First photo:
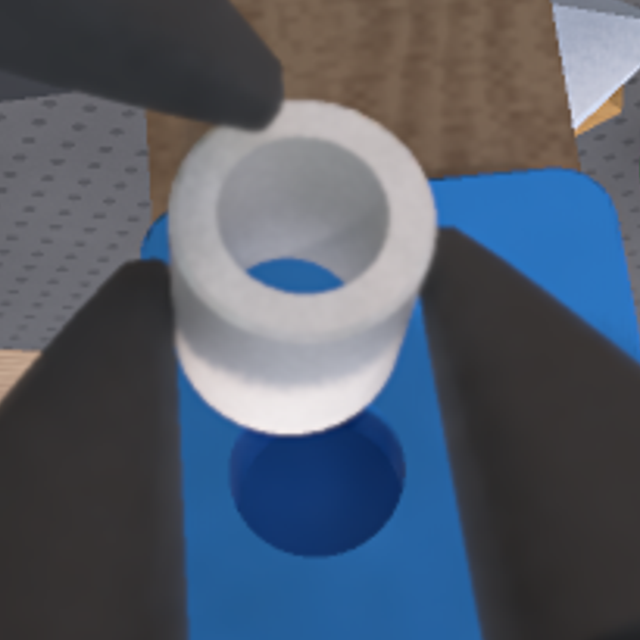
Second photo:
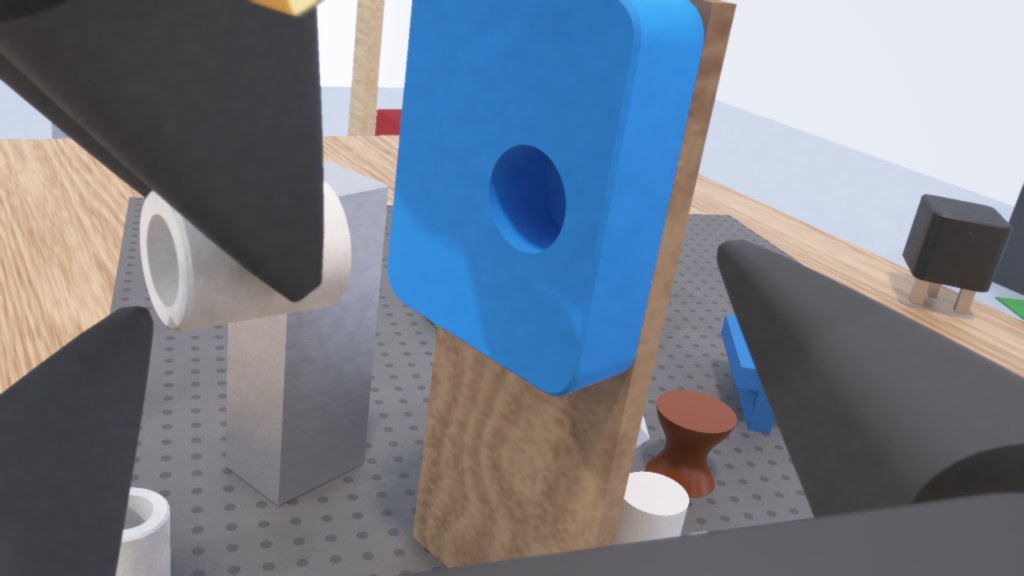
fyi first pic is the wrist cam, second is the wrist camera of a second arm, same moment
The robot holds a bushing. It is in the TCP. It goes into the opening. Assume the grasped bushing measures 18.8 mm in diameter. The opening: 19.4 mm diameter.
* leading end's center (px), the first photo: (288, 325)
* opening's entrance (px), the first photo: (317, 469)
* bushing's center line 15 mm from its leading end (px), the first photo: (298, 255)
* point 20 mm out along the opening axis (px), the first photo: (311, 416)
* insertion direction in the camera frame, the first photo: [-0.03, 0.38, 0.92]
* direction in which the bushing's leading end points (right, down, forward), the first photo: [-0.13, 0.38, 0.92]
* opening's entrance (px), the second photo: (525, 199)
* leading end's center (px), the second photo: (319, 242)
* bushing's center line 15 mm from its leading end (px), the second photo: (218, 254)
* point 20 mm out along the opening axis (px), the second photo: (439, 213)
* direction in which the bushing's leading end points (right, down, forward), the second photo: [0.77, -0.14, 0.62]
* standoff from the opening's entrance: 43.2 mm
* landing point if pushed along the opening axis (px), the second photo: (529, 206)
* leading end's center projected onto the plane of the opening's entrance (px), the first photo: (307, 461)

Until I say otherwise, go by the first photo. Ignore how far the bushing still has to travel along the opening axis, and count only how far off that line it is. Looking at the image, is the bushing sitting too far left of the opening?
Yes

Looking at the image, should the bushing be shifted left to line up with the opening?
No

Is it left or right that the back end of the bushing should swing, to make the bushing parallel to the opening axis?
left

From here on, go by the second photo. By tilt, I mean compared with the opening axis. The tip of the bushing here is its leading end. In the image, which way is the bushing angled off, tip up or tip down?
Tip down

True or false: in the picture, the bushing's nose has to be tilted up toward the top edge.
True
